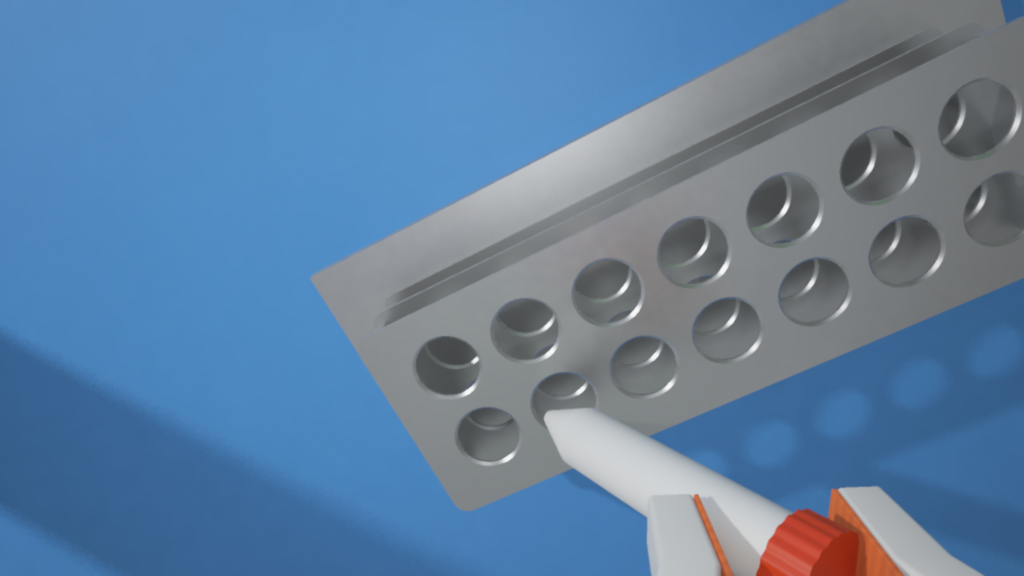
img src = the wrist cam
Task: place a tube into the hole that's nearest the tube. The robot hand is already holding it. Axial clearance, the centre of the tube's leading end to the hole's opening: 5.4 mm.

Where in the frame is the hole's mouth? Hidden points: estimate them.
(564, 403)
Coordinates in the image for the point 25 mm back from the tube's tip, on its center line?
(605, 450)
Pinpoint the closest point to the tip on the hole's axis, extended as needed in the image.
(565, 411)
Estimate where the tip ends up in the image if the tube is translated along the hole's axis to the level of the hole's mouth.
(549, 408)
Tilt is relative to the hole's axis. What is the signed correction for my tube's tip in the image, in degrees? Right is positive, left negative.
35°
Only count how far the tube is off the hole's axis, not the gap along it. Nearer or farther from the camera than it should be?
farther
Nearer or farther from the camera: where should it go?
nearer
